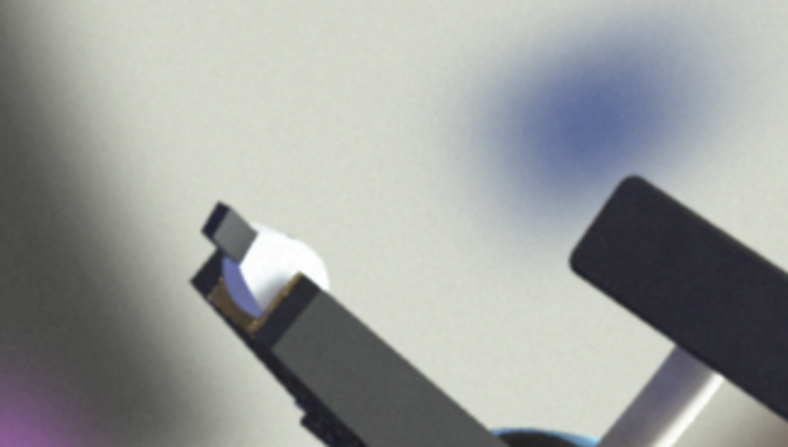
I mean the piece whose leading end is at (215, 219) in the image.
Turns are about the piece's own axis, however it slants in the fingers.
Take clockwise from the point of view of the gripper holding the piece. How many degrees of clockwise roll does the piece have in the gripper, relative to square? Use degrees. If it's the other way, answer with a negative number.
10

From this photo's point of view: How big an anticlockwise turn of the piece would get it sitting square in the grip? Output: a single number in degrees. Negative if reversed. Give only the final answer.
-10
